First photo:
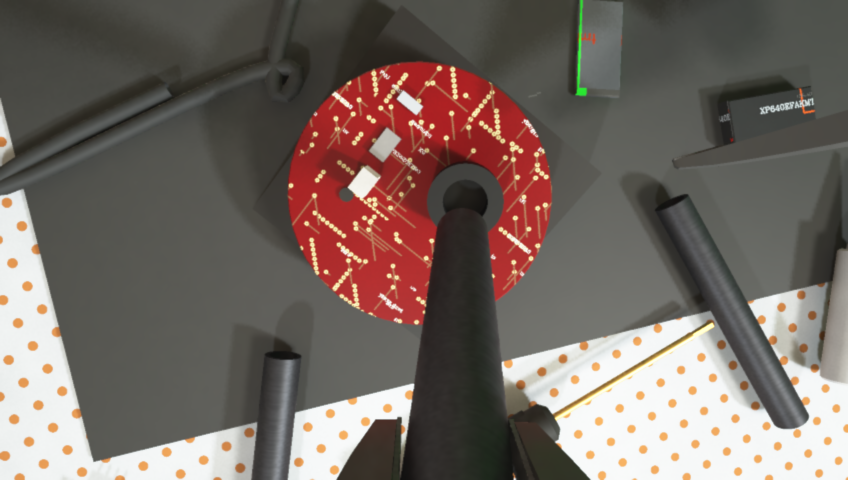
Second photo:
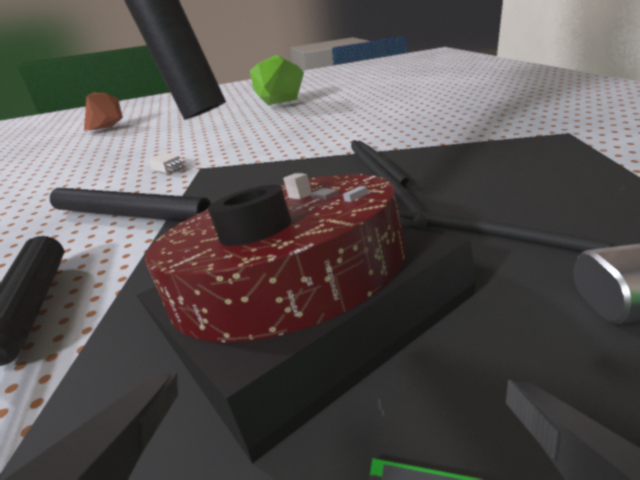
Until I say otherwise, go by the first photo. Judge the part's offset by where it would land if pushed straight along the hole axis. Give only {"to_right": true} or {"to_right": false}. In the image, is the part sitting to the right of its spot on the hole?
{"to_right": false}

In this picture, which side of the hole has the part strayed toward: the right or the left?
It has strayed toward the left.

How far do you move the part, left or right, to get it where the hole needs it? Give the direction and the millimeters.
1 mm right

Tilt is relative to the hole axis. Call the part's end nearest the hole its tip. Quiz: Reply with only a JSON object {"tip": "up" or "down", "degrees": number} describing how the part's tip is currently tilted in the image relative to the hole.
{"tip": "up", "degrees": 9}

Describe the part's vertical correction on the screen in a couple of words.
Move it up
